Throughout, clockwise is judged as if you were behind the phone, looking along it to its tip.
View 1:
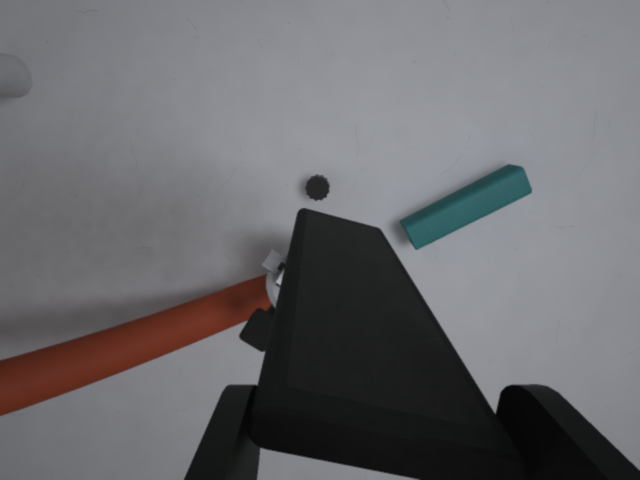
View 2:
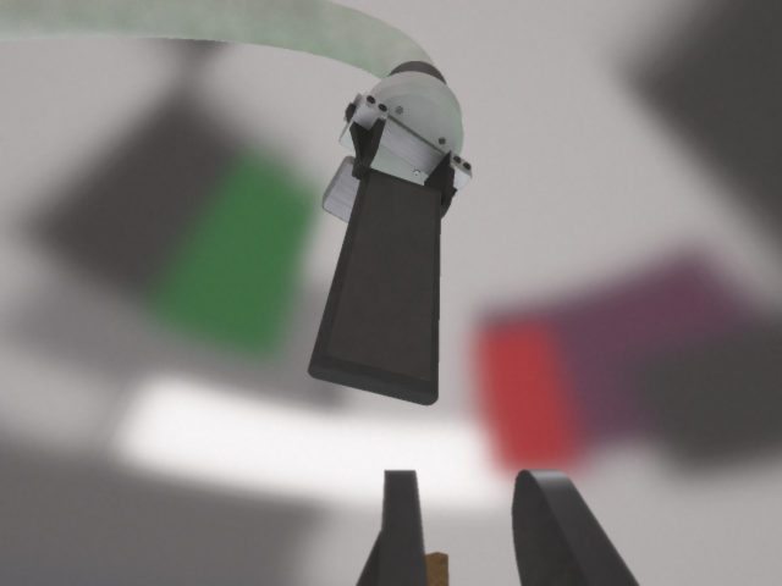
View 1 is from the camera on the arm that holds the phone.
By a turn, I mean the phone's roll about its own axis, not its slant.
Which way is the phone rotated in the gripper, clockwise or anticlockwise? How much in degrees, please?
15 degrees clockwise

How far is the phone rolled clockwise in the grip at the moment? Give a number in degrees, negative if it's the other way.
15
